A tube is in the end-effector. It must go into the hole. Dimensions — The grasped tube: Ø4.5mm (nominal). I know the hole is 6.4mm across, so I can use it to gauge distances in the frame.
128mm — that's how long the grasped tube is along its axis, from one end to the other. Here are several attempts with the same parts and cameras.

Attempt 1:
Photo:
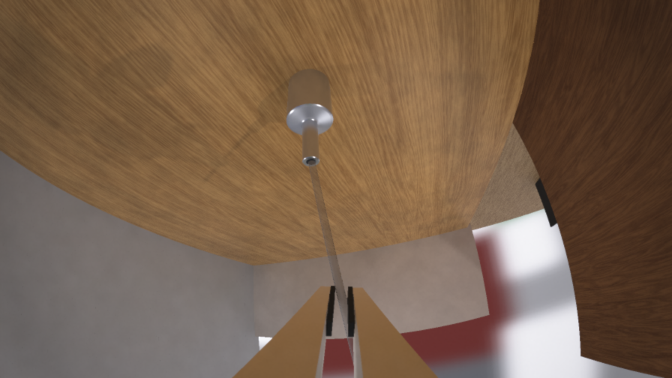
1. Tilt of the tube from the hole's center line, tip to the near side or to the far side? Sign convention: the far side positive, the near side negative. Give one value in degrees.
+2
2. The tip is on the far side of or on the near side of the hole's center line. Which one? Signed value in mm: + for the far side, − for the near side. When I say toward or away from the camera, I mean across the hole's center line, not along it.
-1
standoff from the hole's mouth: 1 mm

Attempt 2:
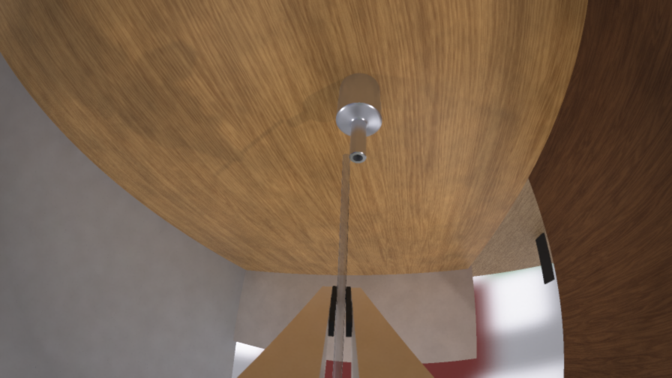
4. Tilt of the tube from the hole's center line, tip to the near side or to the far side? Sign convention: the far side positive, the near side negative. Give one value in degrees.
-8
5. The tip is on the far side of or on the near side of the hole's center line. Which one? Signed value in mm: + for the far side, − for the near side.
-4
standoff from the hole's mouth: 2 mm
